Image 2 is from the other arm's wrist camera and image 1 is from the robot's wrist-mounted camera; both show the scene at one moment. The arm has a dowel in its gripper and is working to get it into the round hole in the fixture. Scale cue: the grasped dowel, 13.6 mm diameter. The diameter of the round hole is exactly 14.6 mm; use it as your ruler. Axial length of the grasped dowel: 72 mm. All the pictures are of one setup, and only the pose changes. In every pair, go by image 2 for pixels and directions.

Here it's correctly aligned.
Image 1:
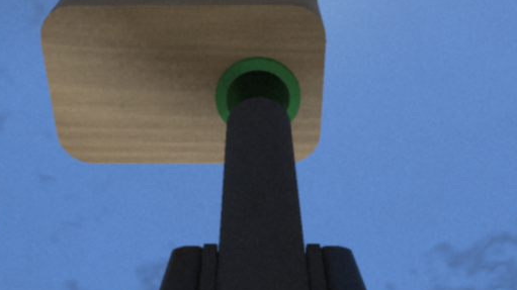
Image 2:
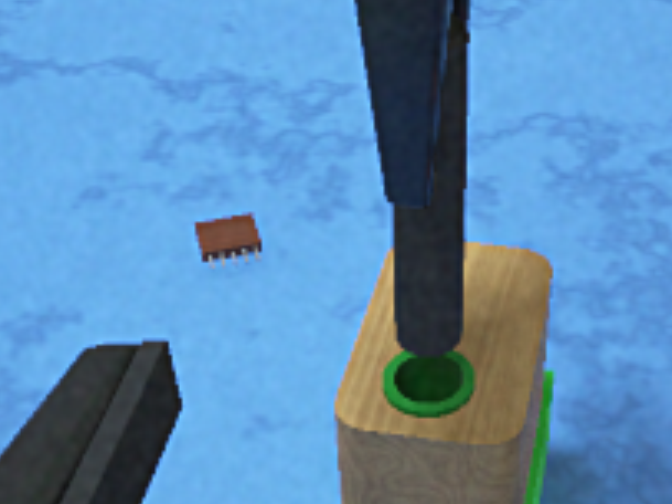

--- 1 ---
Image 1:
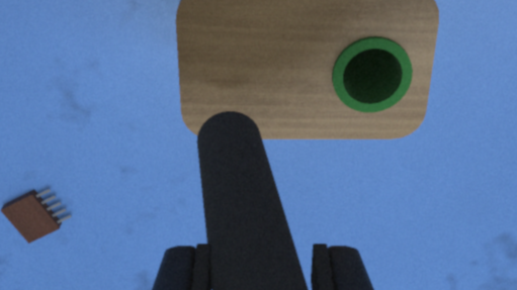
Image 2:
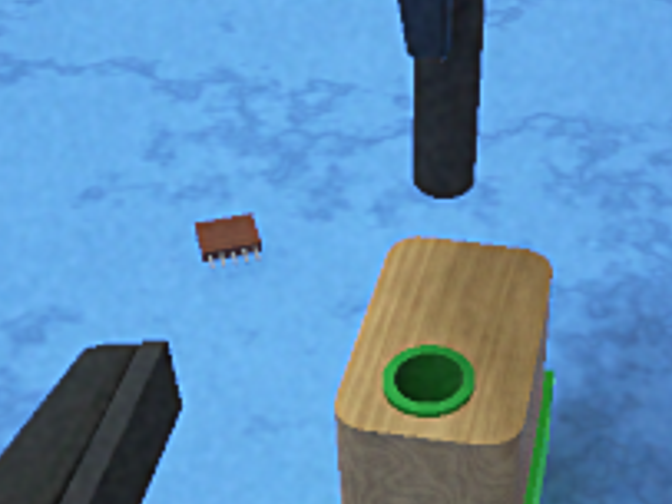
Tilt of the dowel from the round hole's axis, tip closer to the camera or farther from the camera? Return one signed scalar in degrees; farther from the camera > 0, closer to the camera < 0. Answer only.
7

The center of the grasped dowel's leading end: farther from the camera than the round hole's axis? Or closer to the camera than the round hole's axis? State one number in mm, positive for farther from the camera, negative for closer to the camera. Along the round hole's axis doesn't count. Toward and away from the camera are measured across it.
34.6

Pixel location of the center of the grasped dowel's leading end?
[443, 181]

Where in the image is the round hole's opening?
[428, 377]

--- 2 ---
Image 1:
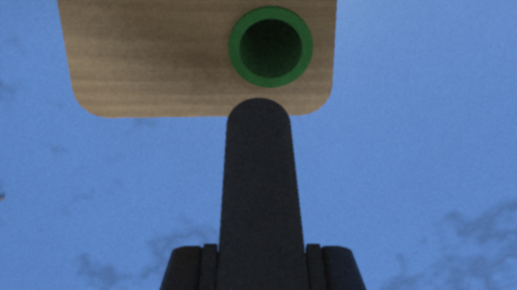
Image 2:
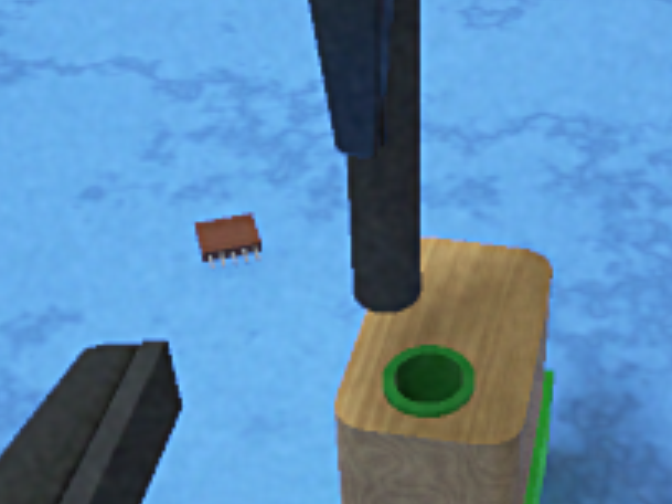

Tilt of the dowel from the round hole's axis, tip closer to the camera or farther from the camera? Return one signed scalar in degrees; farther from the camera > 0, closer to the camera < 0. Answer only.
0

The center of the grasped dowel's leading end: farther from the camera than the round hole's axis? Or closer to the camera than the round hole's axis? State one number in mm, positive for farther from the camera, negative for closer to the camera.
5.0

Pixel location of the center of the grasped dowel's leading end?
[387, 294]

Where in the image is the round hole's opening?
[428, 377]

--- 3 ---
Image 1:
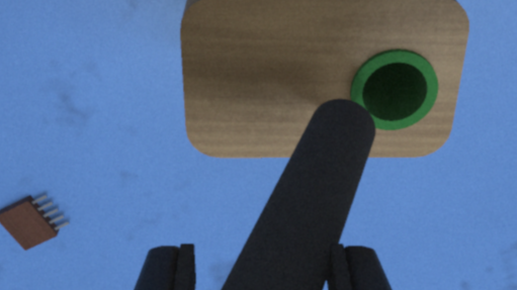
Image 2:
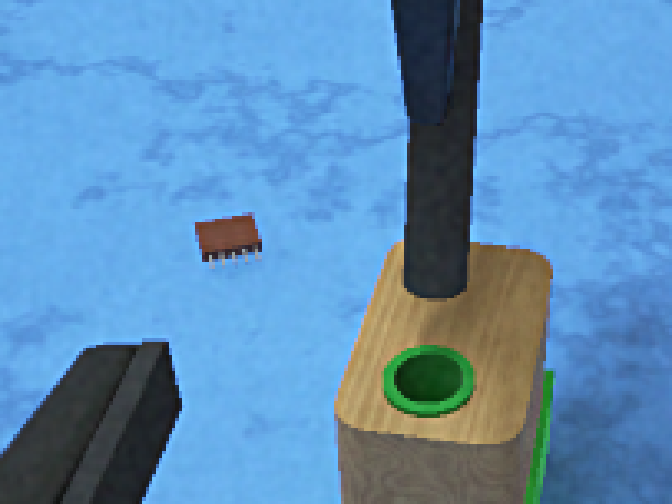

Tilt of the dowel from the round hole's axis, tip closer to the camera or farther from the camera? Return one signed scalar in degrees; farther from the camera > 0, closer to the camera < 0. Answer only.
-18

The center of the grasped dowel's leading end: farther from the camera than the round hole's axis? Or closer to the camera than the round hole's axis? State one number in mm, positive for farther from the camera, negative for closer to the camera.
12.9

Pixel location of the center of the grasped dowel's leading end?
[434, 288]

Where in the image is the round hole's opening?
[428, 377]

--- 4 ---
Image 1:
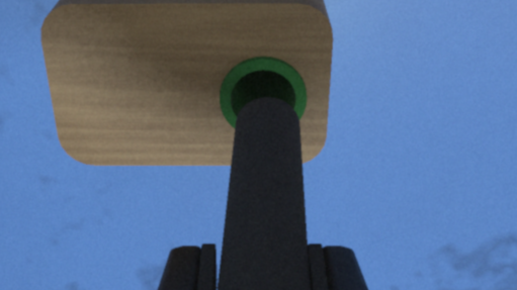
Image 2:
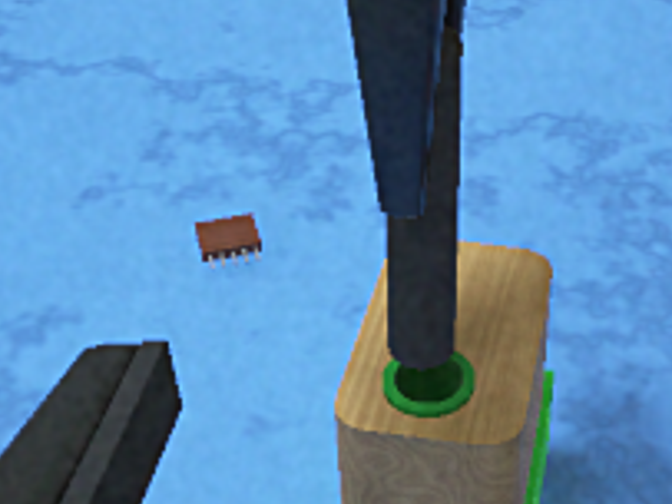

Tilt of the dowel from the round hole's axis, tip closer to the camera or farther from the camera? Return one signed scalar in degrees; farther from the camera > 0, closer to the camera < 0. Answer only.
-2

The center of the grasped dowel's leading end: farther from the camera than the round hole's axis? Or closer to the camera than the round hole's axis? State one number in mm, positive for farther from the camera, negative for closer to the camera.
-0.5

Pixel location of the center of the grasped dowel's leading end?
[421, 349]

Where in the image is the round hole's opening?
[428, 377]
